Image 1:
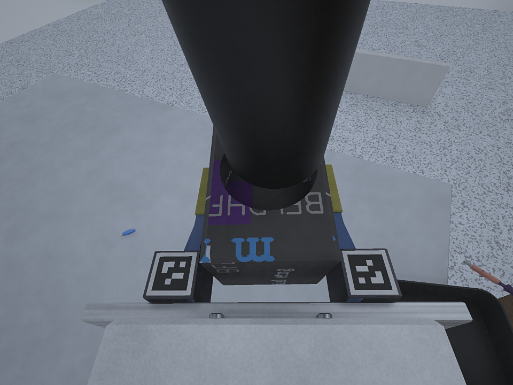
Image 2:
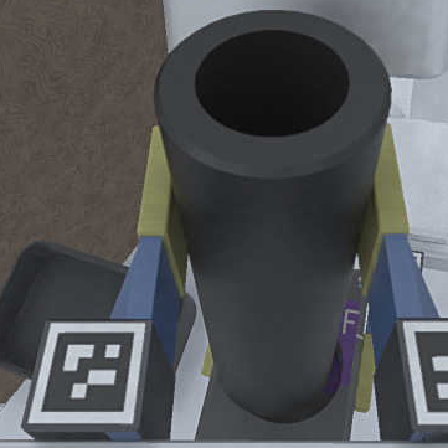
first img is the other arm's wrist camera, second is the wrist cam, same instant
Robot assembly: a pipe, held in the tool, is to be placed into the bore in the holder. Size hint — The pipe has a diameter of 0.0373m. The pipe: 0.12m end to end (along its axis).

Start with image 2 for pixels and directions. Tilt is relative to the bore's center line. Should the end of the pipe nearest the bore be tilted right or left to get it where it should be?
right
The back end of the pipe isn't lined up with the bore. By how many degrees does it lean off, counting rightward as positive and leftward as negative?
+4°
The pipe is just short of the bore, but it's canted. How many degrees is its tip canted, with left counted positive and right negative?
+4°
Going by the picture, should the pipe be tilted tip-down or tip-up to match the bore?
tip-up
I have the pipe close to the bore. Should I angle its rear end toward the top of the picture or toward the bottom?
Bottom
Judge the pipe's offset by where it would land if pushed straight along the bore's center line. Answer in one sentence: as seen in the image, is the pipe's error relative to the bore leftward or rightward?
Its error is leftward.
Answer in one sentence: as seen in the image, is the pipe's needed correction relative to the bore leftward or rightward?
Its needed correction is rightward.
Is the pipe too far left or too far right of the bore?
left
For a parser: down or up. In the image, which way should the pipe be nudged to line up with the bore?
up
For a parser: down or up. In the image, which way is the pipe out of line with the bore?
down
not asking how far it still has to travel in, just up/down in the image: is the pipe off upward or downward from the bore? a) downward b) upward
a
